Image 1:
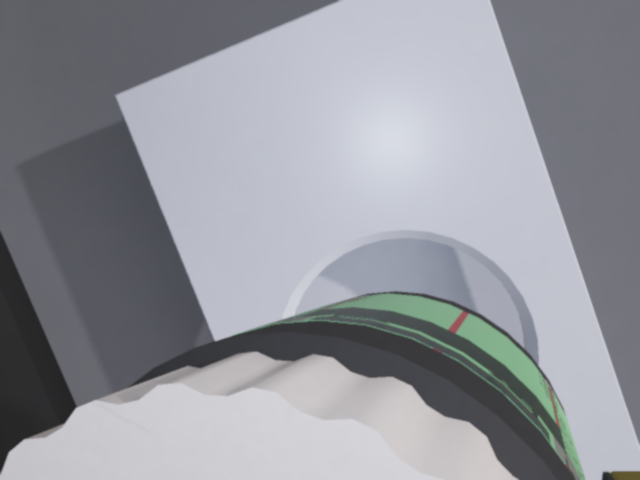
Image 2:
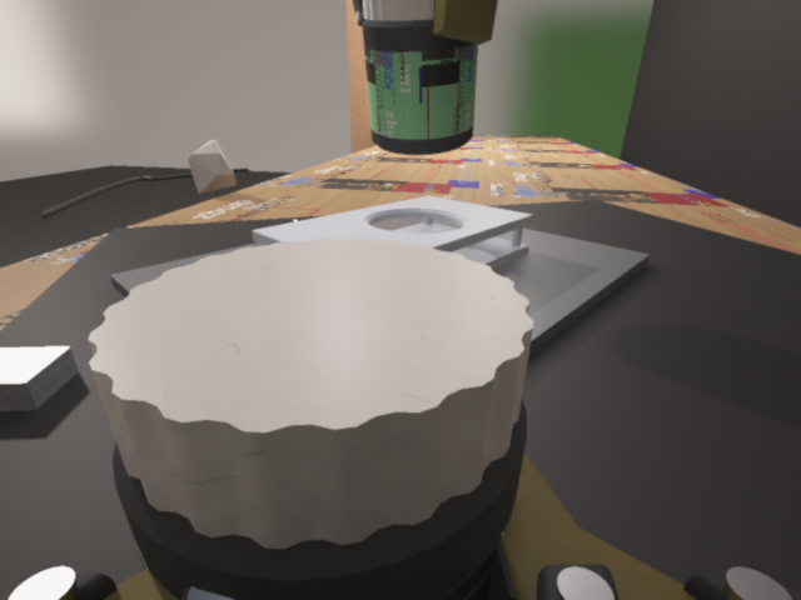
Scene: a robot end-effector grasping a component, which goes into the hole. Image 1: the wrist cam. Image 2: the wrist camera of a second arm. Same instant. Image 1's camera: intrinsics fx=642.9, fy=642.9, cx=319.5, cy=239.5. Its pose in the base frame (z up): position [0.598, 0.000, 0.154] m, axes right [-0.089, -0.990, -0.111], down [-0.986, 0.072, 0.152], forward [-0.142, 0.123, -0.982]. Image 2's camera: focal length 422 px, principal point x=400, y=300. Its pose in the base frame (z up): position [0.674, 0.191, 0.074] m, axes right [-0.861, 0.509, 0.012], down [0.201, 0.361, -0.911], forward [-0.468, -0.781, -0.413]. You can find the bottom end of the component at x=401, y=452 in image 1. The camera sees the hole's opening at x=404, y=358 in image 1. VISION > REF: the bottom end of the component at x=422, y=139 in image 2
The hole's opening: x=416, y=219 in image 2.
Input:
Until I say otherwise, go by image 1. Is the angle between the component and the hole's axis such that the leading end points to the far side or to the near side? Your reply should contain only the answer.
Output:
Far side
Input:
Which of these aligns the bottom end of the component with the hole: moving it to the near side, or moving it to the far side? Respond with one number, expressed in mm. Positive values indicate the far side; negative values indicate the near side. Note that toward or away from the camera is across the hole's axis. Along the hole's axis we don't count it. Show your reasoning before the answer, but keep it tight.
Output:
Image 1: leading end at x=401, y=452, hole at x=404, y=358
Image 2: leading end at x=422, y=139, hole at x=416, y=219
Let g be the gap along the axis, d the offset away from image 1's camera, and s the offset to the right in image 1
s ≈ -1.4 mm
In image 1 it looks 14.3 mm out along the axis: 0.33 g + 0.94 d + 0.01 s = 14.3
In image 2 it looks 39.4 mm out along the axis: 0.97 g + 0.12 d + 0.2 s = 39.4
Solving: g = 40.8 mm, d = 0.9 mm
=> -0.9
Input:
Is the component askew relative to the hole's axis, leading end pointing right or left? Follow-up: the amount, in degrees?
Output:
Right, 10 deg
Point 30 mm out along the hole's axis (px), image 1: x=408, y=417
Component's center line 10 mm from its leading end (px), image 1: x=389, y=475
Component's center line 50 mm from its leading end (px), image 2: x=420, y=20
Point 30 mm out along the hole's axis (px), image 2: x=418, y=161
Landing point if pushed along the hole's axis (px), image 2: x=419, y=219
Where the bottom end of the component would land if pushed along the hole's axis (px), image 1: x=398, y=363
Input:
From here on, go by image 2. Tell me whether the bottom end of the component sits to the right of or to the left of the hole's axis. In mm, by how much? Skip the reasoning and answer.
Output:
Right, 1.6 mm
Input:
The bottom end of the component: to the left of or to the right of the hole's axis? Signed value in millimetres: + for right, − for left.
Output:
1.6
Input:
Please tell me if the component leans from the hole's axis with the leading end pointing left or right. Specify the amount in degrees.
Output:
Right, 3 deg
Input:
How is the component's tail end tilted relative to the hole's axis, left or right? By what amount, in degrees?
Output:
Left, 3 deg
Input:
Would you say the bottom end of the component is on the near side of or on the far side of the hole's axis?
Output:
Near side
